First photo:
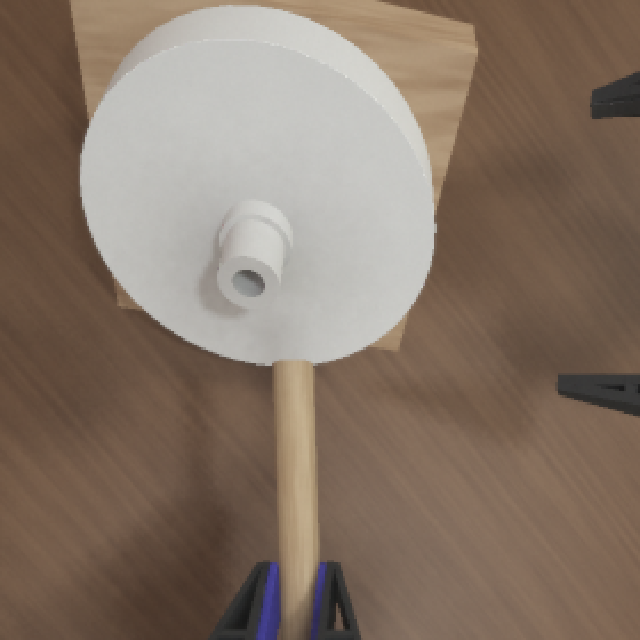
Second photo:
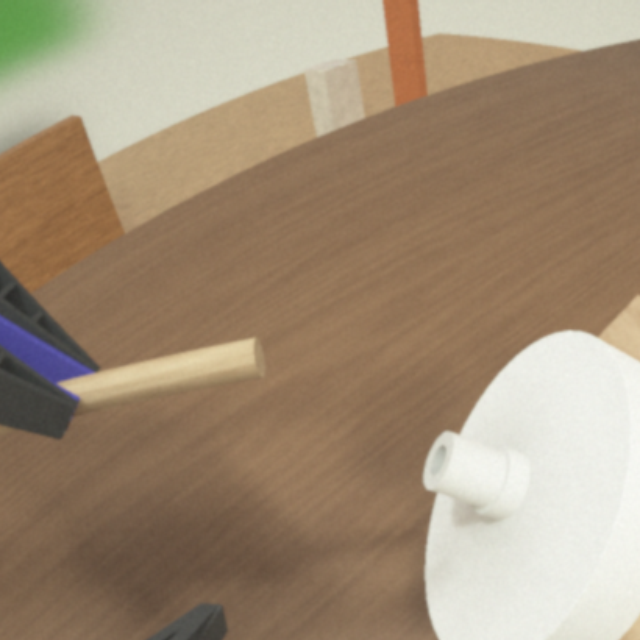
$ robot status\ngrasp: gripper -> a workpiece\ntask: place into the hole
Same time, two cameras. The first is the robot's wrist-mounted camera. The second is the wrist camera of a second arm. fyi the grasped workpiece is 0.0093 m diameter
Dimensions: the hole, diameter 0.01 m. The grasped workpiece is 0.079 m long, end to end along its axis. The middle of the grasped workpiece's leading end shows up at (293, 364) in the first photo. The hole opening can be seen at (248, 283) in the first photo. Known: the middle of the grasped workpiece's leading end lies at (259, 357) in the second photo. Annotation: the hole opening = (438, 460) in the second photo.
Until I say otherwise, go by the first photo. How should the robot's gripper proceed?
Swing the workpiece's tail end 10° left and 33° closer to the camera, pivoting on its leading end. Move the workpiece 14.4 mm left and 29.6 mm farther from the camera. Then guide it straight in.
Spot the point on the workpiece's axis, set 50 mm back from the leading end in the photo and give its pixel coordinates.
(299, 581)
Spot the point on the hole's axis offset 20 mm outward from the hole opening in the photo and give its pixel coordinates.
(240, 326)
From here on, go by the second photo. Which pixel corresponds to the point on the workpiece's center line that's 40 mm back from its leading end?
(109, 389)
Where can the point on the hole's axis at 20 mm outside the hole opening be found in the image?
(379, 438)
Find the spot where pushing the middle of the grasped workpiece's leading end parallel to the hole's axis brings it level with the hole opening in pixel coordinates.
(491, 447)
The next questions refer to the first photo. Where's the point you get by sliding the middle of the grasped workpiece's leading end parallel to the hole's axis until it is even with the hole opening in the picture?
(311, 208)
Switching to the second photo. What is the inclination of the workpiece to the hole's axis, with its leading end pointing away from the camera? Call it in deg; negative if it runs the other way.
-19
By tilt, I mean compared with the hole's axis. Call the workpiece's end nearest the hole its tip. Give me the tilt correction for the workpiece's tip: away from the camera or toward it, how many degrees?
Away from the camera, 19°
